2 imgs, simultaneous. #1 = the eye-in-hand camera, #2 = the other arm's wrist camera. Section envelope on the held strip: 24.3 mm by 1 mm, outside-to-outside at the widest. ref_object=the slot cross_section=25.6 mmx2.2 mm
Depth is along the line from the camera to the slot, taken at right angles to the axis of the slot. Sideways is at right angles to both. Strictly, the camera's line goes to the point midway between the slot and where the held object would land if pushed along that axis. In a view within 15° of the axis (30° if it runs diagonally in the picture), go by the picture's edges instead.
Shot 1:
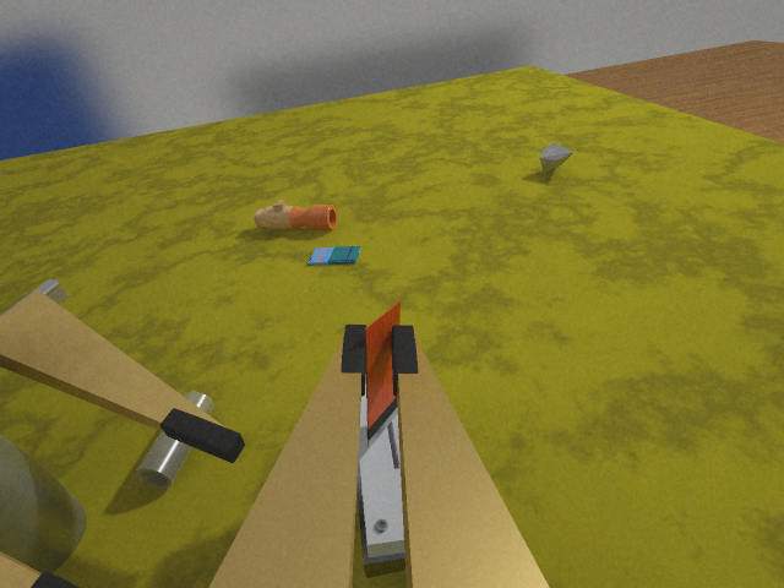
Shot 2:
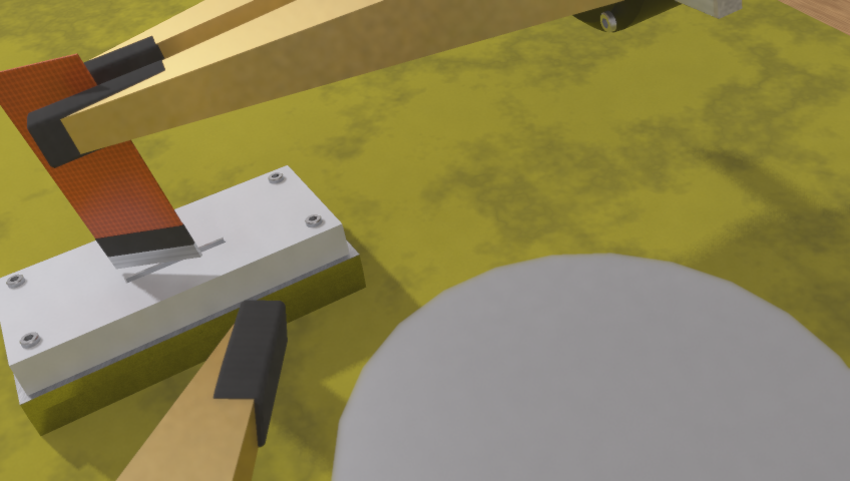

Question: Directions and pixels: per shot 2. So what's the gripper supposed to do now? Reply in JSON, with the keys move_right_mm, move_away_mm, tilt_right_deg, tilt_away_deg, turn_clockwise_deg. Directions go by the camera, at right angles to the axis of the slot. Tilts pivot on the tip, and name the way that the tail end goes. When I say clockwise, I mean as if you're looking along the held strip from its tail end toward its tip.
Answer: {"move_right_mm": 4.0, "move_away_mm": 3.2, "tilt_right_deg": 9, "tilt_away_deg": -1, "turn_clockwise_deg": -39}

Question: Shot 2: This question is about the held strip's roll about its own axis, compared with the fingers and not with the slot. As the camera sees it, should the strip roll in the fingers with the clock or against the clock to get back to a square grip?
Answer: against the clock

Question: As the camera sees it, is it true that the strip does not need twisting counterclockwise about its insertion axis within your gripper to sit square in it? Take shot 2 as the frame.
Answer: No
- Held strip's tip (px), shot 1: (383, 428)
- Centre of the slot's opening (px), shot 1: (392, 440)
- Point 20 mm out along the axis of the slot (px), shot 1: (392, 409)
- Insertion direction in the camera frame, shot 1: [-0.01, 0.82, 0.58]
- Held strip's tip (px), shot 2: (158, 261)
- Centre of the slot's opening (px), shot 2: (176, 259)
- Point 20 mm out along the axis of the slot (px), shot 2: (149, 192)
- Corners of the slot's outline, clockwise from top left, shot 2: (125, 278), (222, 237), (225, 241), (127, 282)
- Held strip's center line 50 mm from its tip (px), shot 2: (42, 87)
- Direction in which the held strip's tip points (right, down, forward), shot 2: [0.29, 0.74, 0.61]
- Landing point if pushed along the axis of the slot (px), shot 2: (163, 271)
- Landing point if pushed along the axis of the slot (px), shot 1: (383, 433)

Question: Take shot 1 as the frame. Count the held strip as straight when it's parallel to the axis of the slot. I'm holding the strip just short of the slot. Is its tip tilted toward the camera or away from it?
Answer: Toward the camera.

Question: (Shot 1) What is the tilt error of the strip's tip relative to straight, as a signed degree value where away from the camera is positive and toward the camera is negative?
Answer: -9°
